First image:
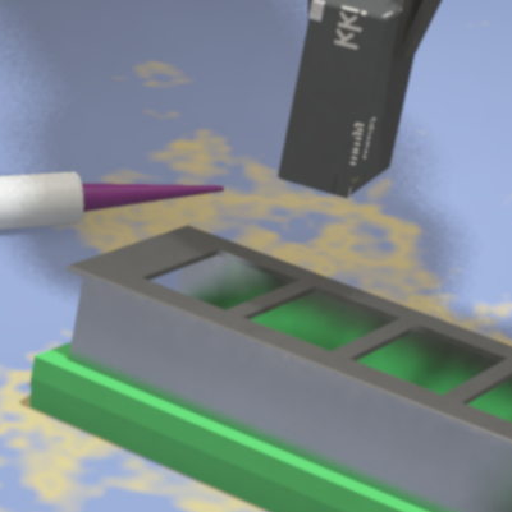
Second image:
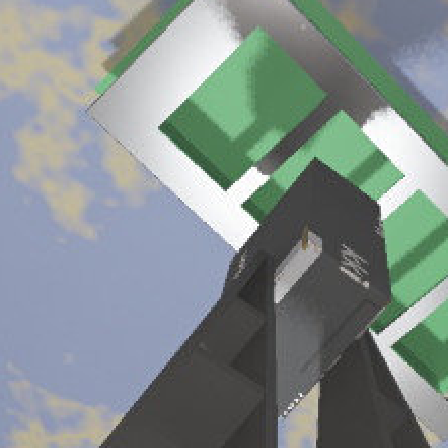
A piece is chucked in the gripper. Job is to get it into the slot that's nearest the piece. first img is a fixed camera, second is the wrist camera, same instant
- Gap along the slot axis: 32.4 mm
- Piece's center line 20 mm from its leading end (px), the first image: (352, 86)
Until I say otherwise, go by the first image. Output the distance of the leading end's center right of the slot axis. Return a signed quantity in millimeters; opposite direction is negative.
-4.7
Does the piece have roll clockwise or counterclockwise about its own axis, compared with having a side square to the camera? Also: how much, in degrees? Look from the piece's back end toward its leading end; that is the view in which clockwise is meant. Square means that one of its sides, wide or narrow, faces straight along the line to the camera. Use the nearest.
16° clockwise
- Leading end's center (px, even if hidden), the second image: (304, 230)
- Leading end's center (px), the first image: (334, 174)
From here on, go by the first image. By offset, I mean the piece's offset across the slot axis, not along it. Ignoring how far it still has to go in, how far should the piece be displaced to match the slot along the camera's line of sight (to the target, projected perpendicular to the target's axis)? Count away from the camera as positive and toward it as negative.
-1.7 mm
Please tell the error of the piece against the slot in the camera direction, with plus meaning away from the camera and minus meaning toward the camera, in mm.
+1.7 mm
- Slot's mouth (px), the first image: (323, 317)
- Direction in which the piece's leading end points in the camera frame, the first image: [-0.15, 0.89, 0.44]
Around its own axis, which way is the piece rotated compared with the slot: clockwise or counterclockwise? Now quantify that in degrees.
9° counterclockwise
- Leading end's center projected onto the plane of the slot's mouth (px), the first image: (303, 310)
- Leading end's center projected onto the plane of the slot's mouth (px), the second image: (306, 177)
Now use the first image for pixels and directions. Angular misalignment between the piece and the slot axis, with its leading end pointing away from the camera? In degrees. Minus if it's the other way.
2
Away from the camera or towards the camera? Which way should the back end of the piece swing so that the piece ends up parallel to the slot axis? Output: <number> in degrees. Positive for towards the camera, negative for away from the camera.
-2
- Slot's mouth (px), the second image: (322, 190)
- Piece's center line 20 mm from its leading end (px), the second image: (300, 277)
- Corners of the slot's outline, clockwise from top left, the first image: (242, 316), (315, 286), (401, 318), (331, 351)
